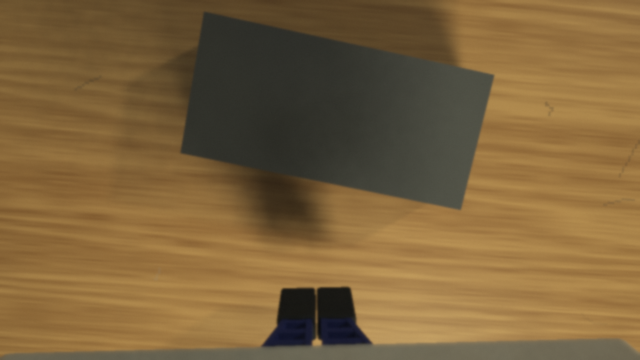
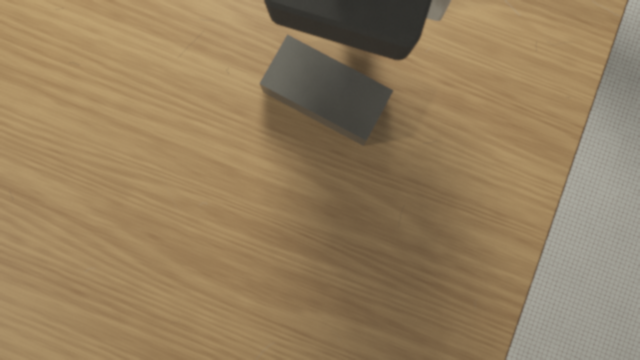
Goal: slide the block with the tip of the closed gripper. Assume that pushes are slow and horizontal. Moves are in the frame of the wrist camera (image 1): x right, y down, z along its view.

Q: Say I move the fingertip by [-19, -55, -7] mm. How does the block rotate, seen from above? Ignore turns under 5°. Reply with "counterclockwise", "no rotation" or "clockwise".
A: clockwise
